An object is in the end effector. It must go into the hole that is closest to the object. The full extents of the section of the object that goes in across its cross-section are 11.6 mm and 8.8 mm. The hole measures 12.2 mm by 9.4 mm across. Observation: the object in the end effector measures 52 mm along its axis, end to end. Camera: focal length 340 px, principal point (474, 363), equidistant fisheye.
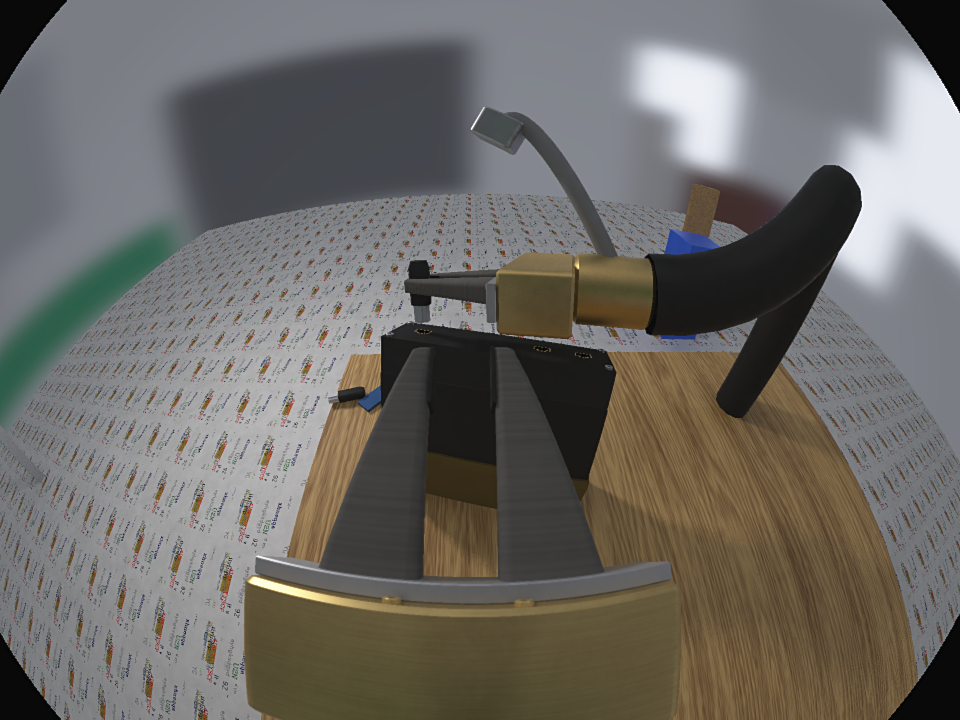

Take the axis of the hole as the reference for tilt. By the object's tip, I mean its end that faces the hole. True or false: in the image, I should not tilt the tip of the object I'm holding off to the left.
False

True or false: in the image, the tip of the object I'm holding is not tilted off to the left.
True
